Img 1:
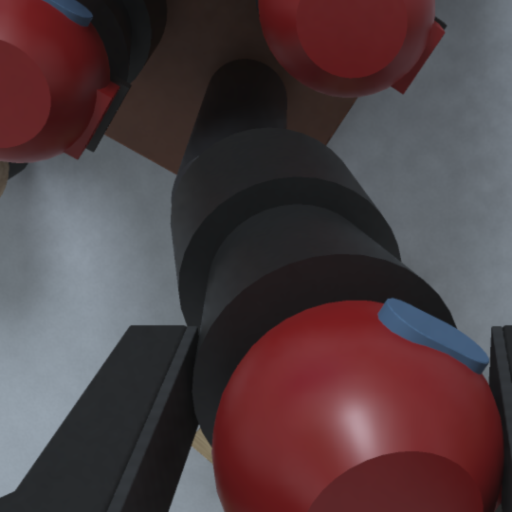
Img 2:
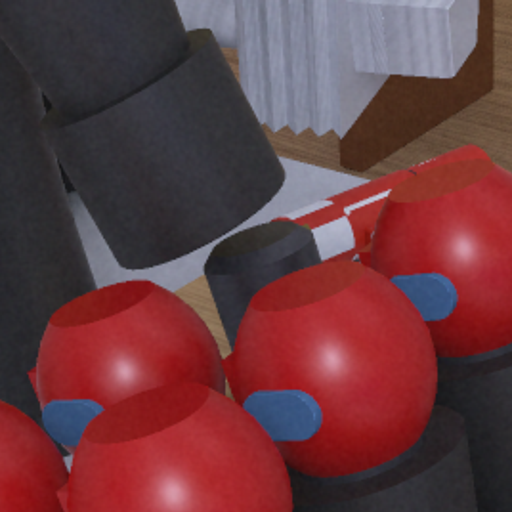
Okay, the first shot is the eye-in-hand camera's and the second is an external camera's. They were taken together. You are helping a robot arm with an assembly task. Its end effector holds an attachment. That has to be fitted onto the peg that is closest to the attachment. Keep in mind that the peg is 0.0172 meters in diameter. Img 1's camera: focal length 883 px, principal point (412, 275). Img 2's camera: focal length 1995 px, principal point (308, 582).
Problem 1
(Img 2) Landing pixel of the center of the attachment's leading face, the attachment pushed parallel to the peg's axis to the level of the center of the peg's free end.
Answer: (213, 250)
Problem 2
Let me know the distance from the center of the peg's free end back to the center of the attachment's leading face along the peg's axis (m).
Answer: 0.0051 m
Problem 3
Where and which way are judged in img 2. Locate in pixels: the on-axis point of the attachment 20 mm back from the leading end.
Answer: (136, 98)
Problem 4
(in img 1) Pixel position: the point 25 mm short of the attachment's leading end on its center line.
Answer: (296, 290)
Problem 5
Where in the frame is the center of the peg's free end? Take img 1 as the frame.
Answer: (227, 208)
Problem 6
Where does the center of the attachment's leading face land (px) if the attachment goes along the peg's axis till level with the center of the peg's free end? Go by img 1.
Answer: (269, 207)
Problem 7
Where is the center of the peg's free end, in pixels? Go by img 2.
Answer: (253, 238)
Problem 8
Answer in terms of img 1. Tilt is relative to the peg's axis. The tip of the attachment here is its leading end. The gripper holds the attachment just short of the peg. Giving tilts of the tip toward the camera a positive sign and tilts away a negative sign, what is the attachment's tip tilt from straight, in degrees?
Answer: -3°
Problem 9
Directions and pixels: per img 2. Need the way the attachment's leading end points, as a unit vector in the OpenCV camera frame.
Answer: [0.45, 0.78, 0.42]
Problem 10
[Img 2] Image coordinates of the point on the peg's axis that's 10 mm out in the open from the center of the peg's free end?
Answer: (232, 175)
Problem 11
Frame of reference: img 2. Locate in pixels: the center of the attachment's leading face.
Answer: (202, 218)
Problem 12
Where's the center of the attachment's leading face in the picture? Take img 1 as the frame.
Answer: (268, 220)
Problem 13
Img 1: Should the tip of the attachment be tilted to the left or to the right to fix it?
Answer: The tip should be tilted to the right.
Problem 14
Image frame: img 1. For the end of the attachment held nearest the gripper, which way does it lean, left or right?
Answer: right
